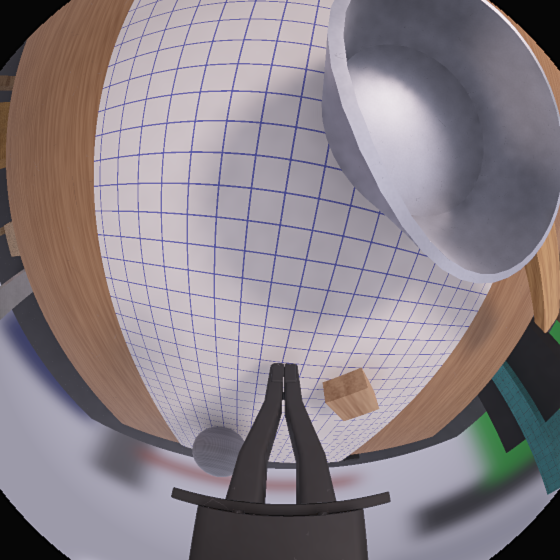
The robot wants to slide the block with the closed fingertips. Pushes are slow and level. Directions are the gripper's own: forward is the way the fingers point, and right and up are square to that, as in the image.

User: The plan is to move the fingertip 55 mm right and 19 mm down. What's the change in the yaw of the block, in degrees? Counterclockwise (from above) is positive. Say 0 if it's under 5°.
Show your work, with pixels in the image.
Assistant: The push goes from (283, 374) to (357, 386).
In the image, it goes mostly right.
The center of mass is at (352, 396).
The push's line passes above the center of mass.
Pushing right, above the center of mass, turns it clockwise.
Answer: -26

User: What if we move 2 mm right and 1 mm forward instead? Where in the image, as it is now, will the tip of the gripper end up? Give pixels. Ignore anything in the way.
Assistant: (286, 372)
